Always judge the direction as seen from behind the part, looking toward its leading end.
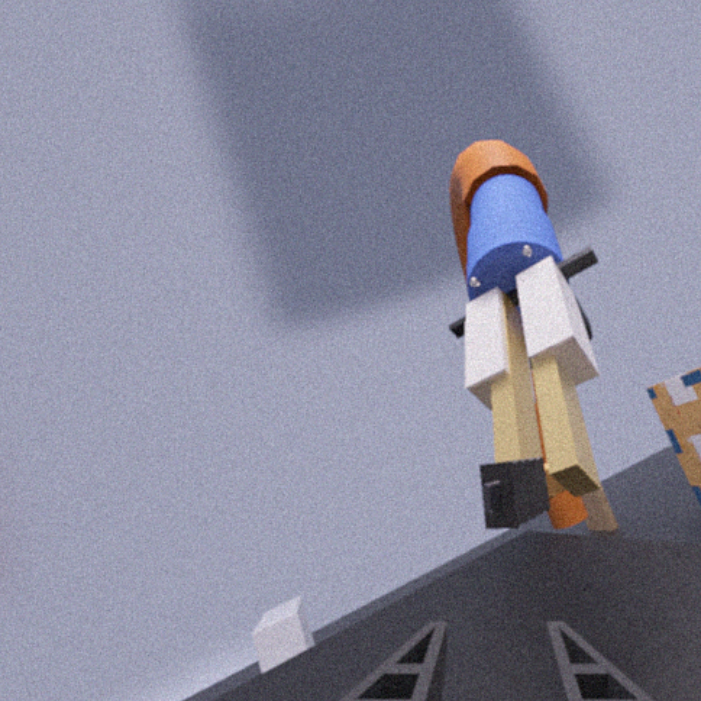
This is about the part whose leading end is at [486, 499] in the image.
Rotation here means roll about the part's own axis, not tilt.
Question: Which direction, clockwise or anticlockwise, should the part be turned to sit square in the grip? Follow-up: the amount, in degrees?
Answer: 13° clockwise
